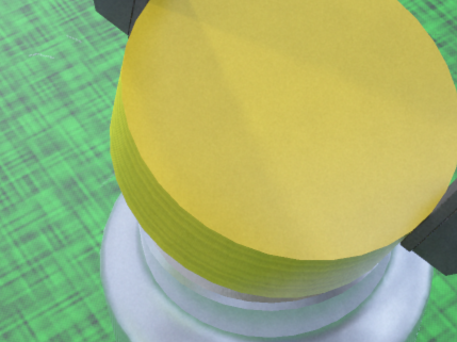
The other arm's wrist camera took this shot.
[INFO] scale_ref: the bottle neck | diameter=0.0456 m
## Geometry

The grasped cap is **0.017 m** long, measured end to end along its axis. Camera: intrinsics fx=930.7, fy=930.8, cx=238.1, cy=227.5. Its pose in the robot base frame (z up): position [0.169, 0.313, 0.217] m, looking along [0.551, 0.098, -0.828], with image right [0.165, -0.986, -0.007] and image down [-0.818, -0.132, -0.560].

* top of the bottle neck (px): (268, 192)
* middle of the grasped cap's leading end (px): (268, 147)
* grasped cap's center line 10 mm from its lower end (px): (285, 117)
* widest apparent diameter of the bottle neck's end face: 253 px
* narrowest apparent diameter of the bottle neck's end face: 205 px
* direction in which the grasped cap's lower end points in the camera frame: [-0.22, 0.38, 0.90]
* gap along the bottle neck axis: 0.0125 m
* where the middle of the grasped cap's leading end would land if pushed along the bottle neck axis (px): (267, 193)
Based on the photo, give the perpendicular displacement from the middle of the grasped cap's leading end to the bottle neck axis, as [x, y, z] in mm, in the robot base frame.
[0.2, -0.1, 0.0]
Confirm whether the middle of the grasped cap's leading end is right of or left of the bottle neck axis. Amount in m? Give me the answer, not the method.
0.0001 m left
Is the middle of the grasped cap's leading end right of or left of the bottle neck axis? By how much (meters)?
0.0001 m left
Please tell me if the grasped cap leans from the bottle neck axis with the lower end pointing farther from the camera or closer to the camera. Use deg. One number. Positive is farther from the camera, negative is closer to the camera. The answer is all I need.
11
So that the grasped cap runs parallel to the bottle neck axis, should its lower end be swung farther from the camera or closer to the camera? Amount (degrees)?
11° closer
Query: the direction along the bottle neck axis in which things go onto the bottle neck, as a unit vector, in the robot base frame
[0.00, 0.00, -1.00]
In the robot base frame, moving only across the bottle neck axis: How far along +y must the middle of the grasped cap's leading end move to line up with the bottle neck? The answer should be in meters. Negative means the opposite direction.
-0.0001
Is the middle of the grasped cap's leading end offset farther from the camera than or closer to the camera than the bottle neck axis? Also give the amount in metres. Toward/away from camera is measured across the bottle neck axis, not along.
0.0002 m closer
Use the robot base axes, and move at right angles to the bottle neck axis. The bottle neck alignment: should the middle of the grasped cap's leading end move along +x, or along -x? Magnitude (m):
0.0002 m +x
